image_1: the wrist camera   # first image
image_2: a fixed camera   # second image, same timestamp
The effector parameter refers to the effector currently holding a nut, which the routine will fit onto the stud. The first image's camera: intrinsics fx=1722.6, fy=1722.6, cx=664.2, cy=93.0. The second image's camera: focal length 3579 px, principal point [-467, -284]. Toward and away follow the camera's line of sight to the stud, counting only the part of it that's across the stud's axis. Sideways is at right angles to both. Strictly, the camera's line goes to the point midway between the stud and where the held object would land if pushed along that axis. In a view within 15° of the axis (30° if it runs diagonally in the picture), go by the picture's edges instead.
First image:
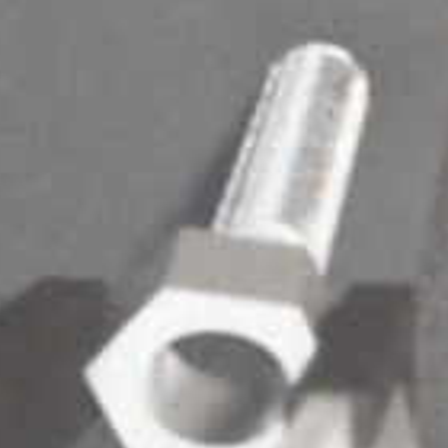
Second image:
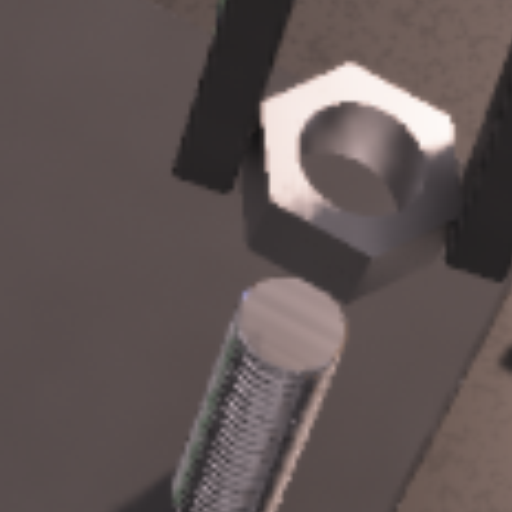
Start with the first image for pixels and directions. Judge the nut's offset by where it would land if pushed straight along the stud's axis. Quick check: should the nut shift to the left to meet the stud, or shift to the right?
It should shift to the right.
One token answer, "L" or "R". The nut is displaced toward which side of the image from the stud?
L
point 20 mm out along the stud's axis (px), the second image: [329, 226]
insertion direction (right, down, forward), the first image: [-0.03, -0.47, 0.88]
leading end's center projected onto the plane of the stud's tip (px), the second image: [305, 282]
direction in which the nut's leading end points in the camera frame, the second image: [-0.08, 0.59, 0.80]
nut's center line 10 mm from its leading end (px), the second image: [361, 159]
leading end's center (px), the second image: [334, 208]
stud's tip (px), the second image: [291, 323]
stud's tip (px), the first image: [261, 274]
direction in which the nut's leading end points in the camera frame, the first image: [-0.10, -0.47, 0.88]
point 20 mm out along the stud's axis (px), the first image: [223, 396]
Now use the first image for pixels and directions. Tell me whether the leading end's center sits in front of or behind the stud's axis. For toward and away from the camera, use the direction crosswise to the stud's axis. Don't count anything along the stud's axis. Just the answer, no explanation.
in front
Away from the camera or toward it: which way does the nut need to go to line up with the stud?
away
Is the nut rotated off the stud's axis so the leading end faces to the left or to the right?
left
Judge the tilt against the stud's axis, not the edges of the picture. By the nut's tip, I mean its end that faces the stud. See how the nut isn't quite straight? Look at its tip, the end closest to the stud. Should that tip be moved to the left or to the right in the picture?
Right
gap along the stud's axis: 15.5 mm
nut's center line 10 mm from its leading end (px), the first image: [216, 388]
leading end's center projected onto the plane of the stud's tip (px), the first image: [260, 231]
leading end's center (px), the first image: [231, 321]
